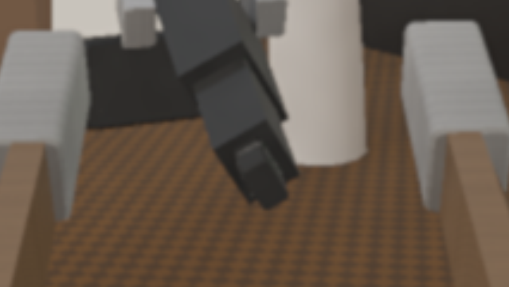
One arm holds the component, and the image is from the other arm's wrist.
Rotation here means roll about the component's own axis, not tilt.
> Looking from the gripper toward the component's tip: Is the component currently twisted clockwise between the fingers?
Yes
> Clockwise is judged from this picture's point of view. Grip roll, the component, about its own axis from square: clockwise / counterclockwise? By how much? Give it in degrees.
Counterclockwise, 30°
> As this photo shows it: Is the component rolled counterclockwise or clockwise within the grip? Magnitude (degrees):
Counterclockwise, 30°
